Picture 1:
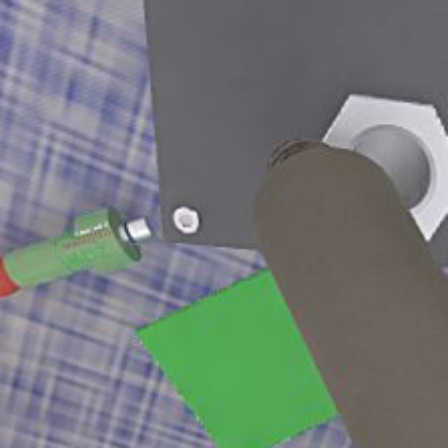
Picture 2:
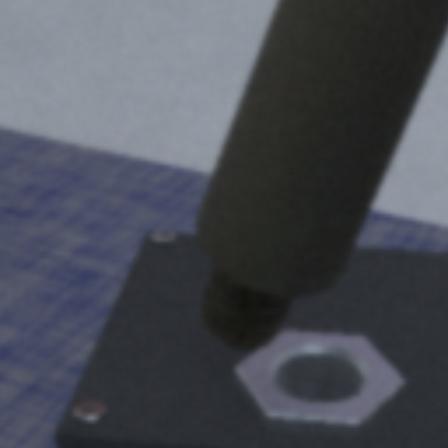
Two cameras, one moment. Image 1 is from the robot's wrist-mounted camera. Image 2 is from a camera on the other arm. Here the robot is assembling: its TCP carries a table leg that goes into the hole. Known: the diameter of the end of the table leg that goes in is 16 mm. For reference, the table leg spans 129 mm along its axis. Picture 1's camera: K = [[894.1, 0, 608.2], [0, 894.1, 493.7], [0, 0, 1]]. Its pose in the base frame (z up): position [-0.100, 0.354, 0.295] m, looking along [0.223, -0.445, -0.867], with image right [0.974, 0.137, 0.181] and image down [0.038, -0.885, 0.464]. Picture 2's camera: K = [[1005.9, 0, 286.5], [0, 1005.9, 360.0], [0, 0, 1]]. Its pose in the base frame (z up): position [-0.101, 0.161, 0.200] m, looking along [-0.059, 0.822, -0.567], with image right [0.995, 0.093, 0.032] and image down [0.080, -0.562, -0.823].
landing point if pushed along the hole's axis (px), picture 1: [312, 167]
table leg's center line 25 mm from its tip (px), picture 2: [277, 225]
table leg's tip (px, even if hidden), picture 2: [238, 320]
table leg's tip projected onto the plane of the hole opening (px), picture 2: [238, 367]

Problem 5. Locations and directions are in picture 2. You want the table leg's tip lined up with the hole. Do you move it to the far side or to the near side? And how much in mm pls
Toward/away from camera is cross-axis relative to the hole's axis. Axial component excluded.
0.7 mm to the near side

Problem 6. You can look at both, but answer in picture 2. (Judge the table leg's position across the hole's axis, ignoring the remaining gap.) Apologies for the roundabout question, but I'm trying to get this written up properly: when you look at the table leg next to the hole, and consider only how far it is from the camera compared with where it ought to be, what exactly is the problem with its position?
It's too far from the camera

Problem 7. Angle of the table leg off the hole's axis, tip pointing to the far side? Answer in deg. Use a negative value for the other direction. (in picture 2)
14
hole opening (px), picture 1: [390, 173]
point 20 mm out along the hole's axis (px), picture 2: [325, 284]
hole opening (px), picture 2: [319, 372]
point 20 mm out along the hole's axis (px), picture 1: [386, 189]
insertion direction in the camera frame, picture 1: [-0.18, -0.46, 0.87]
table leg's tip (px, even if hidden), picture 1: [306, 175]
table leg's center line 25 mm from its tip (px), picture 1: [334, 229]

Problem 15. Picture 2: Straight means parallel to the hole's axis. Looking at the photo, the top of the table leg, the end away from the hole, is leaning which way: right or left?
right

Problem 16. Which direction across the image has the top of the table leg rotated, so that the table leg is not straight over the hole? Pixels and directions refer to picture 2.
Right
